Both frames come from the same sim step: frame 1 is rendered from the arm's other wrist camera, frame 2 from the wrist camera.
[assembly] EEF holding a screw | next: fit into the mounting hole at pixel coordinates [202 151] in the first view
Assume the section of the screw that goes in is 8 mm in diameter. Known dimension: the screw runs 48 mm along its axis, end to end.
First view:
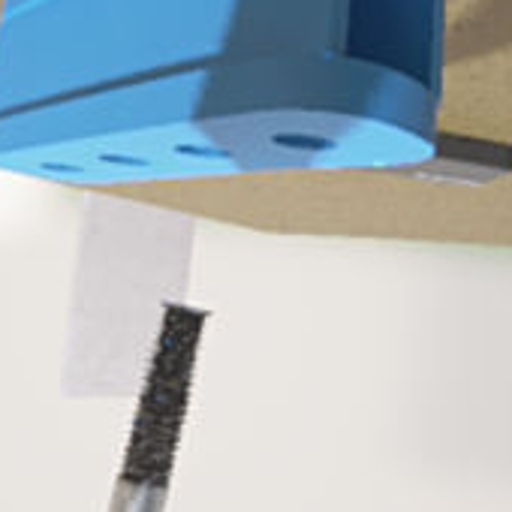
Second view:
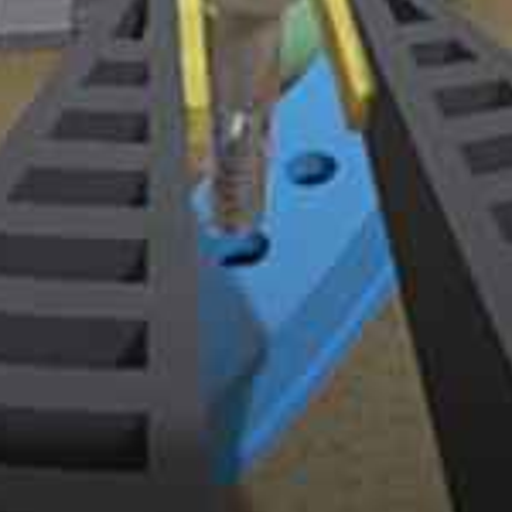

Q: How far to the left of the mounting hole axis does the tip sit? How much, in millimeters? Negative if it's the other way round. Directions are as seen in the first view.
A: -0.4
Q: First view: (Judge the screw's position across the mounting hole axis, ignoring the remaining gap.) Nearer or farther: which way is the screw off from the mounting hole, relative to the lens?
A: Nearer
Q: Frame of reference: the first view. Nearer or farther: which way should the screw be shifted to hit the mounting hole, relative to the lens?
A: Farther
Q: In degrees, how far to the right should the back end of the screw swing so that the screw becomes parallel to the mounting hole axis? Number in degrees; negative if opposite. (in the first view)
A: 7.0
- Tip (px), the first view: [187, 305]
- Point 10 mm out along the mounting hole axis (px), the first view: [195, 215]
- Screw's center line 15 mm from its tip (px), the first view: [160, 411]
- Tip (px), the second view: [234, 215]
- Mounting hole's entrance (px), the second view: [240, 247]
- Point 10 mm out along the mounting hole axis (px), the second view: [235, 211]
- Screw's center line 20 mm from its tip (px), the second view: [242, 120]
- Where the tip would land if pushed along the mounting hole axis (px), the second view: [246, 304]
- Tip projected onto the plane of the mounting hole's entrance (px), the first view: [207, 135]
